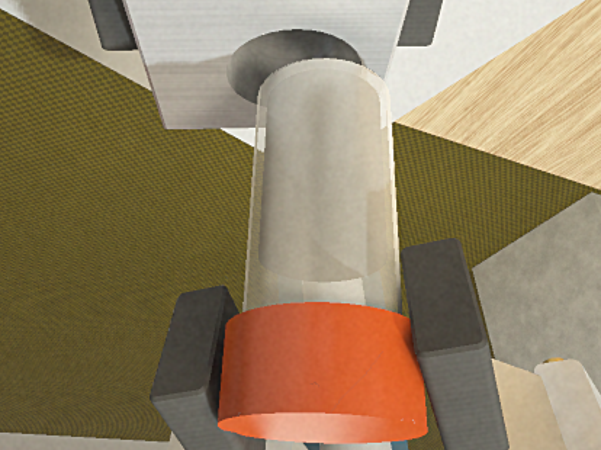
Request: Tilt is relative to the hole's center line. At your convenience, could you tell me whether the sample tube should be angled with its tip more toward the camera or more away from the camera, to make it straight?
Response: Toward

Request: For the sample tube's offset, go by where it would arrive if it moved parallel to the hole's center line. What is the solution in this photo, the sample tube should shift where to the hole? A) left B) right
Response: A

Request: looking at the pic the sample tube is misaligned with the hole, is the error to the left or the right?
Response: to the right

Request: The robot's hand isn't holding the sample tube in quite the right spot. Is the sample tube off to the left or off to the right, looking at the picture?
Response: It's off to the right.

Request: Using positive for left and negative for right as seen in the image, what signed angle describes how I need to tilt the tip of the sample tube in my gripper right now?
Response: 3.2°

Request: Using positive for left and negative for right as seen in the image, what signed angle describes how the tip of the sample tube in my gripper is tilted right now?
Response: -3.2°

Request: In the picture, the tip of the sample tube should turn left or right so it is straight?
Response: left
